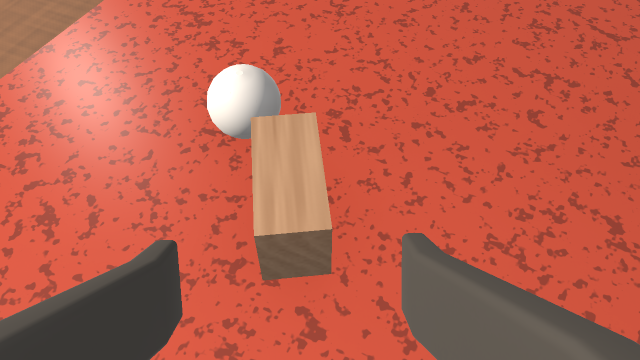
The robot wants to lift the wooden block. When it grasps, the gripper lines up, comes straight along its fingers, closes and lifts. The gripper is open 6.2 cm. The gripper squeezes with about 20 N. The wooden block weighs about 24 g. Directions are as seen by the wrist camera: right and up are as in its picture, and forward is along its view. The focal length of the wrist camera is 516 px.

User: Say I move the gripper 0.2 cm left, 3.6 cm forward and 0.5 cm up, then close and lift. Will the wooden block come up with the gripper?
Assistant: Yes.

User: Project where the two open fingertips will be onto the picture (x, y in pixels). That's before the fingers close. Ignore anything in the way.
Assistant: (201, 244) and (378, 239)

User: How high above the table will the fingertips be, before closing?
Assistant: 1.4 cm
